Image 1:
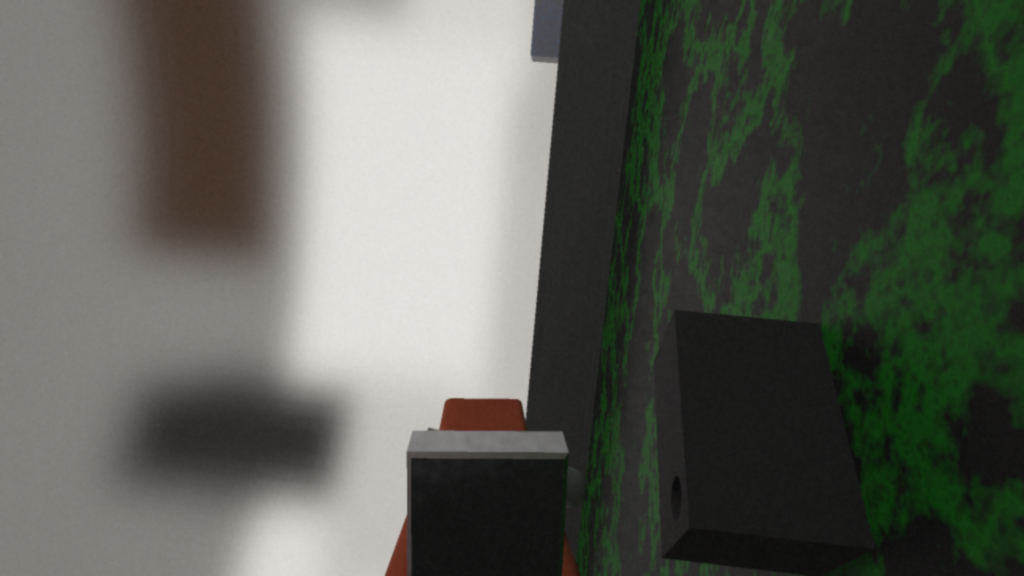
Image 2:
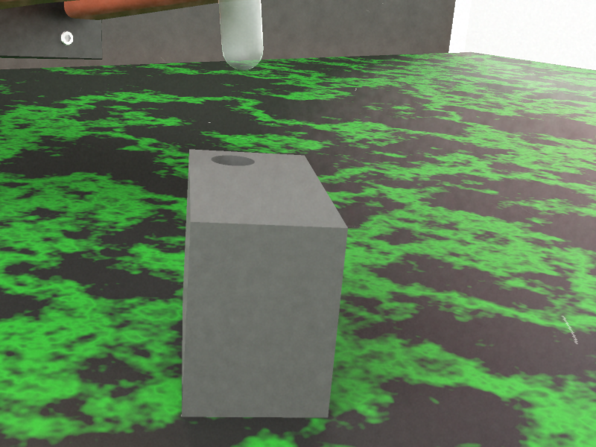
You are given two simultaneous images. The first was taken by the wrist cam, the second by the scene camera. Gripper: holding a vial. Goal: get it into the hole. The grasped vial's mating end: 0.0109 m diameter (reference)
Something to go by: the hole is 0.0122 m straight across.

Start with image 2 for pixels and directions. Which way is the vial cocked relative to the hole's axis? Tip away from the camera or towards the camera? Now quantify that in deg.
6° away

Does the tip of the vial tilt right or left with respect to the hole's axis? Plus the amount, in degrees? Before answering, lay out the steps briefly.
Tip at (244, 69)
10 mm back along its center line: (241, 31)
If it were straight, that would be at (246, 31)
The difference has a component of 4.7 px left
At about 3.8 px/mm, that's 4.7 / 3.8 = 1.2 mm
Its back end leans asin(1.2 / 10) = 7° that way, so its tip points right
So: 7° right
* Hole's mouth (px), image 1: (676, 498)
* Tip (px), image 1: (587, 492)
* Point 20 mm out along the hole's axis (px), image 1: (605, 490)
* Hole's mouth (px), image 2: (232, 160)
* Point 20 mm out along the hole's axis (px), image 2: (237, 88)
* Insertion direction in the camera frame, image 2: [-0.08, 0.95, 0.30]
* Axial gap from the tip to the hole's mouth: 25.0 mm
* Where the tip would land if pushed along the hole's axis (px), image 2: (238, 160)
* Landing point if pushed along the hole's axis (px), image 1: (675, 502)
